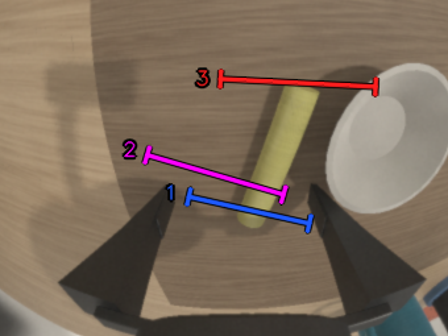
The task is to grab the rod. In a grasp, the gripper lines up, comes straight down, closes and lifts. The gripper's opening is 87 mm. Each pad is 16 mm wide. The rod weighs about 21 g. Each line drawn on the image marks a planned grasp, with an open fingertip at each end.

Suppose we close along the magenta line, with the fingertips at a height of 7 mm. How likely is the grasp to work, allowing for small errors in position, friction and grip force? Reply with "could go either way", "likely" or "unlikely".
likely
